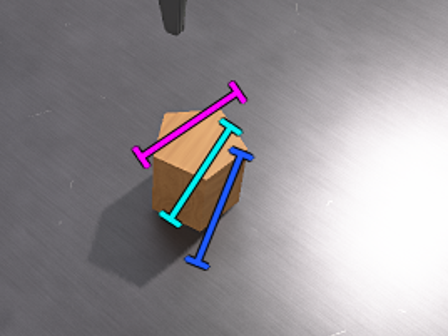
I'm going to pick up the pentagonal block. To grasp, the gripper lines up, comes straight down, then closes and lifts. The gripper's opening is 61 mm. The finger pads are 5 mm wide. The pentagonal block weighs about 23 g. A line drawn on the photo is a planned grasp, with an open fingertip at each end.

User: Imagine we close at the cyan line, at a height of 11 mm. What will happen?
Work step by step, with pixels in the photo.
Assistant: Open fingertips: (170, 219) and (230, 126)
Way in: clear.
The fingers overlap it by 27 mm from their tips.
Width at the pads: 37 mm
Once gripped, the pads press on it head-on.
Weight: about 23 g
Center of mass: (195, 168), 3 mm horizontally from the middle of where it's gripped
The pads can hold that.
Answer: It's held firmly, and lifts cleanly.
